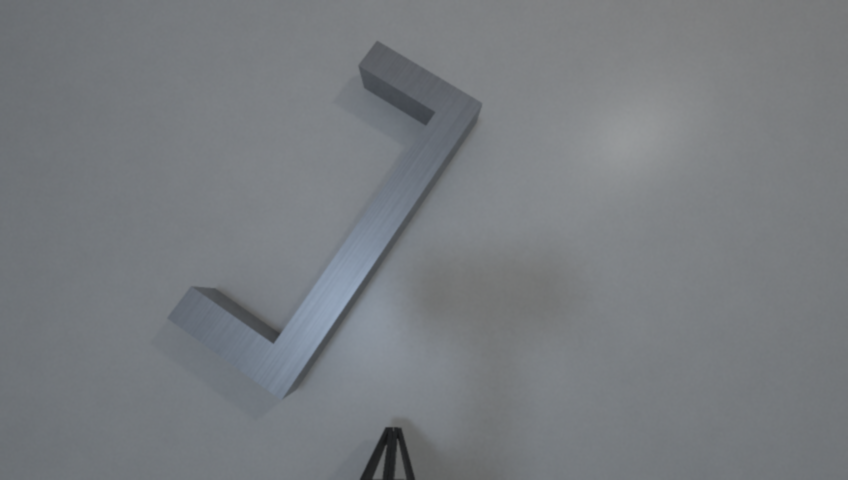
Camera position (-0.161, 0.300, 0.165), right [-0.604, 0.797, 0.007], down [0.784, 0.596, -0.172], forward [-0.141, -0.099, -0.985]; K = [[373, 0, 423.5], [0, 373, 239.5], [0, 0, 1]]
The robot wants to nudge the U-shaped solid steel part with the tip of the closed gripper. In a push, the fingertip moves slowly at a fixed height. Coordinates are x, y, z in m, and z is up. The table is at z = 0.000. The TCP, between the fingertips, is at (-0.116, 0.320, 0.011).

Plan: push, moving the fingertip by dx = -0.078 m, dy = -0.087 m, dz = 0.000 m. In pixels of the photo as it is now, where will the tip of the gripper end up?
(346, 150)

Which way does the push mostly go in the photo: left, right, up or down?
up

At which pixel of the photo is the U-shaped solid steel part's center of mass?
(357, 222)

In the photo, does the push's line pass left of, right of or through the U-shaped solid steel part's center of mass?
Through it

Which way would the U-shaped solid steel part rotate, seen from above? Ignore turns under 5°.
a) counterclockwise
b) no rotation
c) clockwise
b
